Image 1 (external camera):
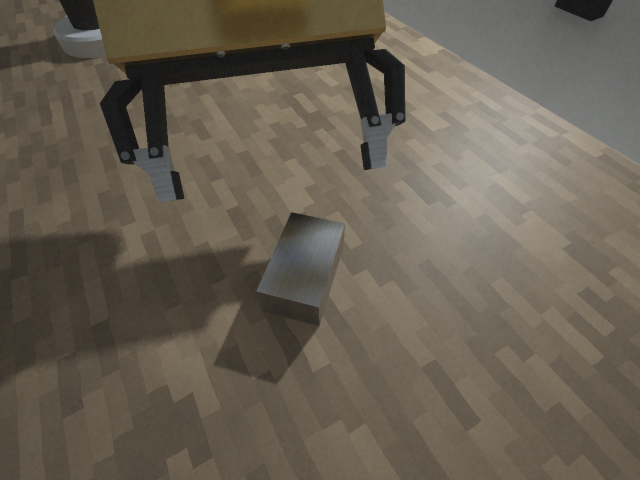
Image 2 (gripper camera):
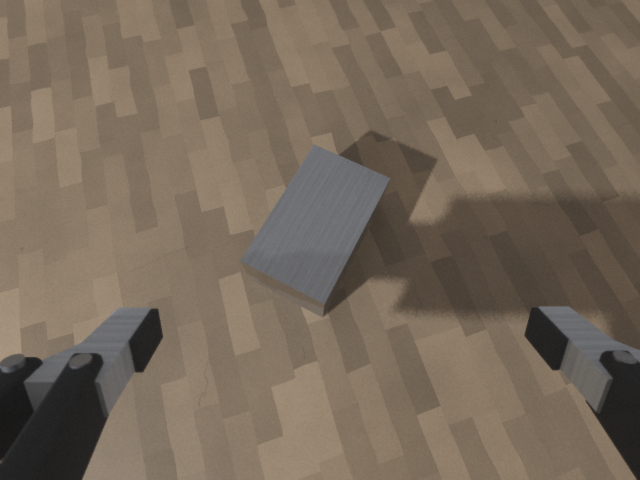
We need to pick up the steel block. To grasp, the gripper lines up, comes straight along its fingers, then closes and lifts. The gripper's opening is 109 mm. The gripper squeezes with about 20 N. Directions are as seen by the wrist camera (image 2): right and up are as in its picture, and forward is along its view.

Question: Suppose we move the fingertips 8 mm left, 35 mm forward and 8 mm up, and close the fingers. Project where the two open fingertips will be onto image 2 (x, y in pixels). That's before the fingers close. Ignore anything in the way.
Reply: [176, 283] and [457, 282]

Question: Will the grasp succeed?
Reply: No.
